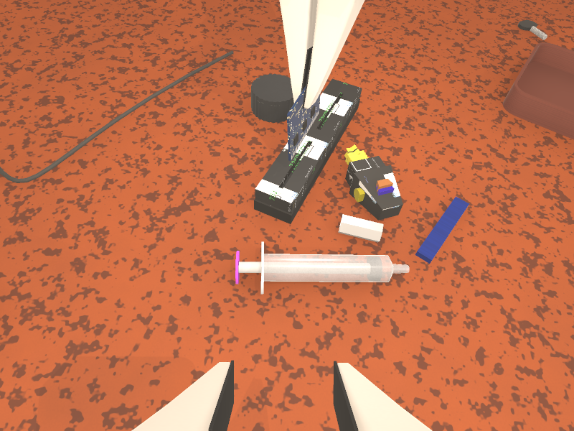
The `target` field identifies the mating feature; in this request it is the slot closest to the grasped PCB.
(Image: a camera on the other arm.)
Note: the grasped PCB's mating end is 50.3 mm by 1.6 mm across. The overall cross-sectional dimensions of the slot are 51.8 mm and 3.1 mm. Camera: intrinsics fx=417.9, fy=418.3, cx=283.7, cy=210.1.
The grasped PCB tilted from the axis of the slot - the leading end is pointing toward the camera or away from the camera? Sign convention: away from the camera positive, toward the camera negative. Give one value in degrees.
5.3
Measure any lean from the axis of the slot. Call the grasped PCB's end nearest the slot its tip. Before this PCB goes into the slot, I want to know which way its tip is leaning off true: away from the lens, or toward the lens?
Away from the lens
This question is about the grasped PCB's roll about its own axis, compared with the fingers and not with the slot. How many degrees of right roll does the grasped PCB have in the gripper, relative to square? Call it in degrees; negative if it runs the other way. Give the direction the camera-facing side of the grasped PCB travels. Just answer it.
-0.3
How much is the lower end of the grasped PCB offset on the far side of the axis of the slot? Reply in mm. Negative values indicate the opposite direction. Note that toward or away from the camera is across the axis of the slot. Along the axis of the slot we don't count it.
14
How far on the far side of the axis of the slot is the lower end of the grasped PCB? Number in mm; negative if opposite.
14
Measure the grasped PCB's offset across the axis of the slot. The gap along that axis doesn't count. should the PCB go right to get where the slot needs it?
no
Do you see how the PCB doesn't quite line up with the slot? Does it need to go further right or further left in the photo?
It needs to go further left.
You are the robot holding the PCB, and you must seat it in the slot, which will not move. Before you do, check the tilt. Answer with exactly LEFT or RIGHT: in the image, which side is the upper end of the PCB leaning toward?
LEFT
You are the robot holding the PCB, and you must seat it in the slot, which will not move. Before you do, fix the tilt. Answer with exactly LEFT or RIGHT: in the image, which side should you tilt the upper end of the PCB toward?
RIGHT
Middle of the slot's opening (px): (296, 163)
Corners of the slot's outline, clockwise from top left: (308, 140), (312, 141), (282, 188), (278, 186)
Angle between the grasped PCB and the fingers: 20.5 degrees
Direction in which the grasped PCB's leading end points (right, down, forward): [0.03, 0.56, 0.83]
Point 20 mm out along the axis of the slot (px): (298, 141)
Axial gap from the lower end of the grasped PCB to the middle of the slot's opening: 13 mm
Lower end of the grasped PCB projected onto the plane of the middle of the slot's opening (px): (302, 149)
